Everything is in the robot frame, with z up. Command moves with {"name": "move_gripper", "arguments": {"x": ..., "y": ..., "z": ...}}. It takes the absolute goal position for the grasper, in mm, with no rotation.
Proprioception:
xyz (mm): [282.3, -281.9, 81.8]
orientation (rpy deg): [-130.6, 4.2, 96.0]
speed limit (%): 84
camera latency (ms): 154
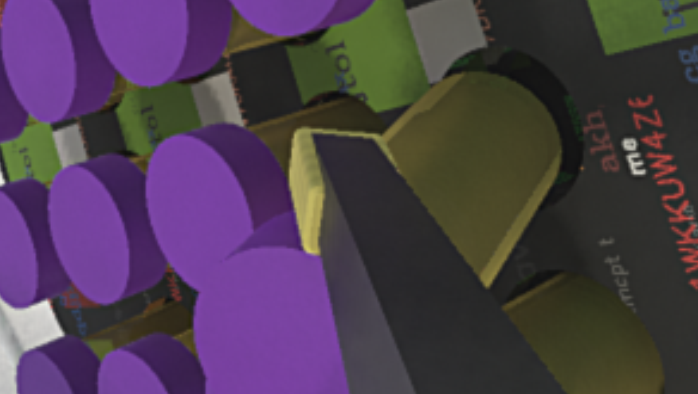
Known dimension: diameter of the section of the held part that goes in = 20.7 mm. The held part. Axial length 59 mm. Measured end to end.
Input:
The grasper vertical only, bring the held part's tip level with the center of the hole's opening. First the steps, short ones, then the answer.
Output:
Now at [282.3, -281.9, 81.8]
Move by [0.0, 0.0, -5.2]
x: 282.3 + 0.0 = 282.3
y: -281.9 + 0.0 = -281.9
z: 81.8 - 5.2 = 76.6
Answer: {"name": "move_gripper", "arguments": {"x": 282.3, "y": -281.9, "z": 76.6}}
